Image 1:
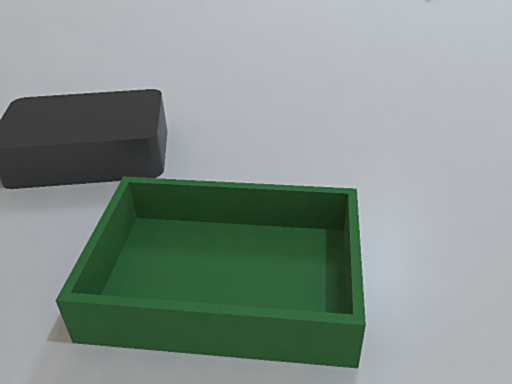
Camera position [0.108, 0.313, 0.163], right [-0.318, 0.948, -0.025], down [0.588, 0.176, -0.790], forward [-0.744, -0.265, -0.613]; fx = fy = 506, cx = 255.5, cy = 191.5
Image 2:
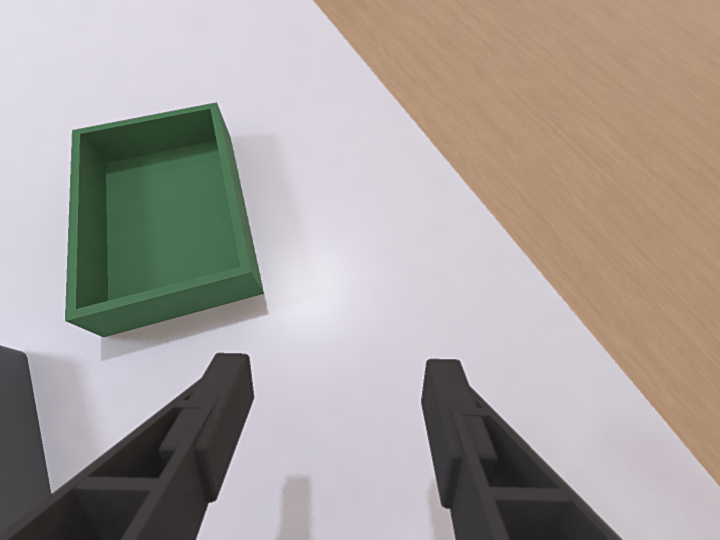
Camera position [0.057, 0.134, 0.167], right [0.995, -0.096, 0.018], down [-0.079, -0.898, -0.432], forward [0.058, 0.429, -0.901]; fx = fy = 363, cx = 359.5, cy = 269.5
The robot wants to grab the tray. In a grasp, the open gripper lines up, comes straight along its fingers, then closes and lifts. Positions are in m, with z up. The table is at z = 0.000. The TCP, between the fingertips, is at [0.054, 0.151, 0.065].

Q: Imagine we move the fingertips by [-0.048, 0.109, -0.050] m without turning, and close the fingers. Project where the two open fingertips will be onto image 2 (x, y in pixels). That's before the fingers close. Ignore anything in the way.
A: [188, 185] and [278, 188]

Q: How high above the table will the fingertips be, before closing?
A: 0.015 m

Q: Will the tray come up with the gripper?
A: Yes

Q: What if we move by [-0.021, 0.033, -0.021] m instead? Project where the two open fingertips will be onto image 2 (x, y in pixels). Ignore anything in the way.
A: [209, 298] and [338, 302]

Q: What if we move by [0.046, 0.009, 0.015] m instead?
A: [426, 311] and [608, 317]

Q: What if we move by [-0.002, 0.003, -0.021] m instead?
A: [263, 379] and [405, 383]

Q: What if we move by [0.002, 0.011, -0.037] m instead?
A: [284, 363] and [407, 367]
